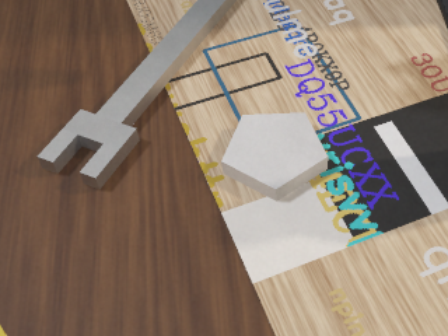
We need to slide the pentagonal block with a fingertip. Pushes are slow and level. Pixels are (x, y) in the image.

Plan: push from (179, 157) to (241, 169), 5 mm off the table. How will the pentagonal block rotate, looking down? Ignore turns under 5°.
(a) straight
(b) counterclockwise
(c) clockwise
b
